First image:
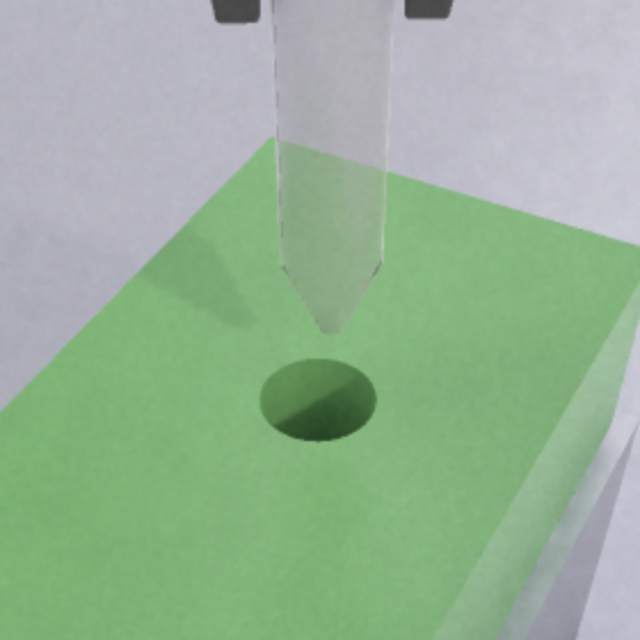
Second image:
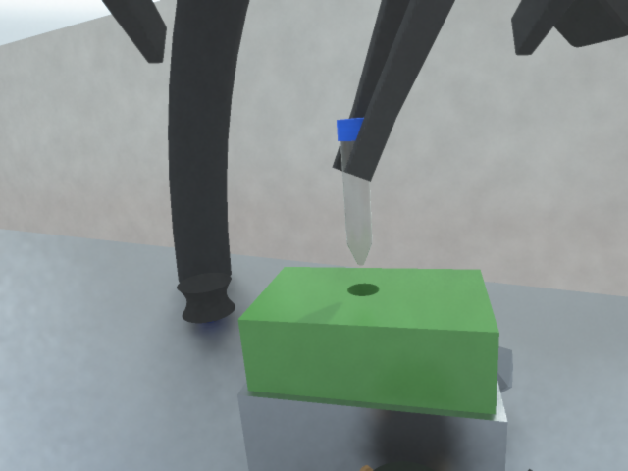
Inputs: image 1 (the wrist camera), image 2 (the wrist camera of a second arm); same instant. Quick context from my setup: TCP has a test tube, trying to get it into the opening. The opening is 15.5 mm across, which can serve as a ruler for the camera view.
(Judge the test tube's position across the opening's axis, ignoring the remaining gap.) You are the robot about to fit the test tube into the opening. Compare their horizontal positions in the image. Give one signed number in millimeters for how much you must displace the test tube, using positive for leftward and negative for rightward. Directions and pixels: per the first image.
+1.7 mm
